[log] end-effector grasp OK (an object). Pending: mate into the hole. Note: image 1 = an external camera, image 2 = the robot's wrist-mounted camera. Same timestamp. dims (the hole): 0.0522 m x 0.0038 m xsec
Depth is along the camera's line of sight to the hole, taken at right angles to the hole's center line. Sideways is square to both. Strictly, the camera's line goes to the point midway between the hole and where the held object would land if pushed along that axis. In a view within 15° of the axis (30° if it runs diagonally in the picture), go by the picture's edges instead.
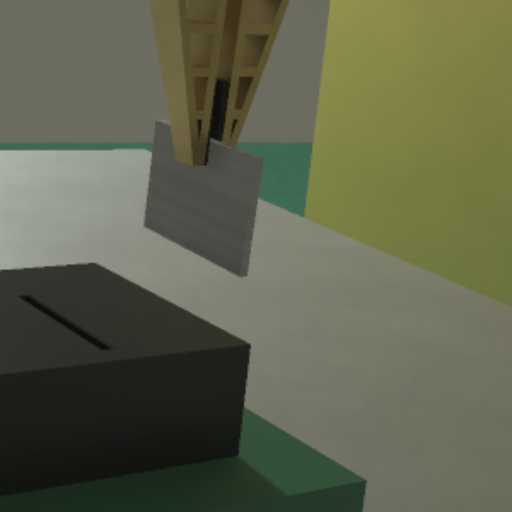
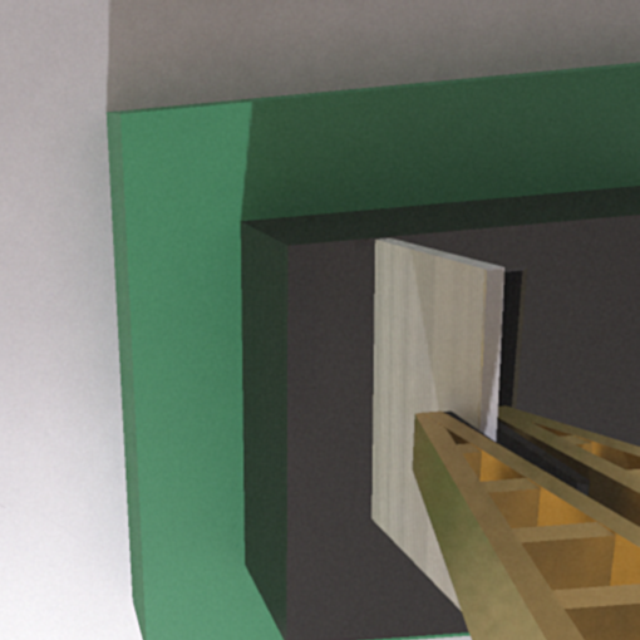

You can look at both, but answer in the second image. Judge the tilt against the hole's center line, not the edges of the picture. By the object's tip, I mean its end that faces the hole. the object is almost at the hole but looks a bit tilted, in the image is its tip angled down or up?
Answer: its tip is angled down.

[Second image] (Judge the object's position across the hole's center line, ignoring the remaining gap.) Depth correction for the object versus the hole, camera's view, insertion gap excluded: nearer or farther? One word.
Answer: farther

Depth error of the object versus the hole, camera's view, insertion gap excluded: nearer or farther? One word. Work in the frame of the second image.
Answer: nearer

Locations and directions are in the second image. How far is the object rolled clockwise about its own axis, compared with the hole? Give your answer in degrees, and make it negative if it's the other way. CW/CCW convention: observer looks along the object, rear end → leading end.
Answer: 0

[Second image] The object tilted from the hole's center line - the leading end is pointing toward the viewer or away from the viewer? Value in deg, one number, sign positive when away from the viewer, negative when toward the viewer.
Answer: 1
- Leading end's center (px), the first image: (192, 250)
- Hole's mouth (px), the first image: (63, 320)
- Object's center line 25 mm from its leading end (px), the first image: (202, 171)
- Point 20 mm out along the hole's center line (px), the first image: (68, 258)
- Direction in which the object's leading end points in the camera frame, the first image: [-0.08, 0.96, 0.26]
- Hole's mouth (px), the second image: (505, 397)
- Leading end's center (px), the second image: (380, 383)
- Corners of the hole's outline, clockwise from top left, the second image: (504, 272), (524, 270), (505, 512), (487, 513)
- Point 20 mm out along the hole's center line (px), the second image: (564, 432)
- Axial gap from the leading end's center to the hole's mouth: 23.9 mm
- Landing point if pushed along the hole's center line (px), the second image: (332, 347)
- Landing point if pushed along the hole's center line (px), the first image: (184, 324)
